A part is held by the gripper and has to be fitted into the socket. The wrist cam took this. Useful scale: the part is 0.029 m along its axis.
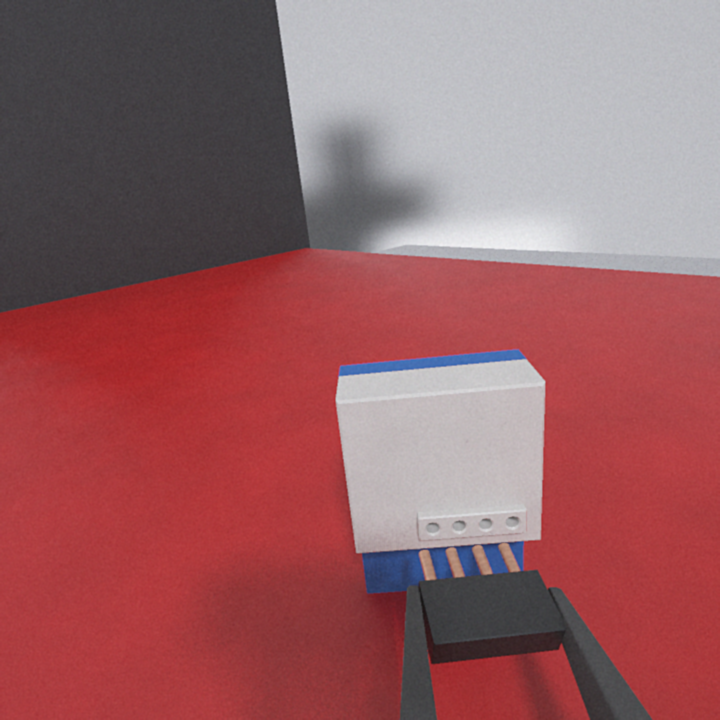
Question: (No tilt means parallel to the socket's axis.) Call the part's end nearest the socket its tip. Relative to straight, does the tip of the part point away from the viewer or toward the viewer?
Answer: toward
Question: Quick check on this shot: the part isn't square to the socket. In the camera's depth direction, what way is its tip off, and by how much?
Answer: Toward the camera, 11°
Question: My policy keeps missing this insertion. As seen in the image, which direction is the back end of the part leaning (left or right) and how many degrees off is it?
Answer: Right, 4 degrees
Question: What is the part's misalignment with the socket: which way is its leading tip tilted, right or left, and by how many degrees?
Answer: Left, 4 degrees
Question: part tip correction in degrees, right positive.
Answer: 4
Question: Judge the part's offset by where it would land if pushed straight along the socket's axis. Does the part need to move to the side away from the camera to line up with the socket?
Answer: No
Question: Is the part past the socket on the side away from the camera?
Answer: Yes
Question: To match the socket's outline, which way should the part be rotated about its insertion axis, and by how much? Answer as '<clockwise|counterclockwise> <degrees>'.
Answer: counterclockwise 6
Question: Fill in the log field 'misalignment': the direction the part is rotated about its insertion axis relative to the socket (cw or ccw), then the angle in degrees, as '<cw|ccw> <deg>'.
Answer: cw 6
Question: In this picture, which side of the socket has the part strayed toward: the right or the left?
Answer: It has strayed toward the left.
